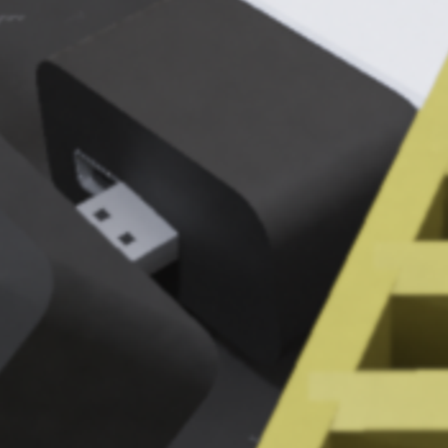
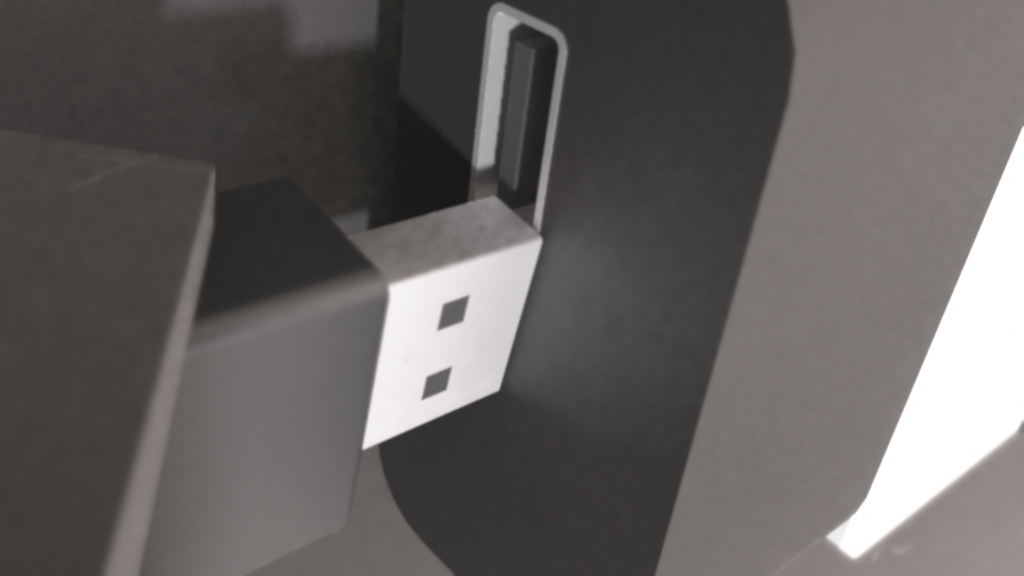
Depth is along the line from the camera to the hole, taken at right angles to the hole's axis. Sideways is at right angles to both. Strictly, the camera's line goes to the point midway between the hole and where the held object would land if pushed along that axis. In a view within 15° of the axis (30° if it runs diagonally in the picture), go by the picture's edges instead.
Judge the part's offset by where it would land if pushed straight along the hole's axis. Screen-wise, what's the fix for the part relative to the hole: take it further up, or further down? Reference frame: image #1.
Take it further up on the screen.
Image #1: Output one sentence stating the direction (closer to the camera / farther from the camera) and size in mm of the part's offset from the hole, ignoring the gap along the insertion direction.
The part is 7.7 mm closer to the camera.
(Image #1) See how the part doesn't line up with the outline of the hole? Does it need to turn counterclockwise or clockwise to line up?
counterclockwise
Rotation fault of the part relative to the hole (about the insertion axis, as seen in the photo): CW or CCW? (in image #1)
CW
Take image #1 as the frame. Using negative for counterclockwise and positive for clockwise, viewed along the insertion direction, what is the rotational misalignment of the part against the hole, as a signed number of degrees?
+8°
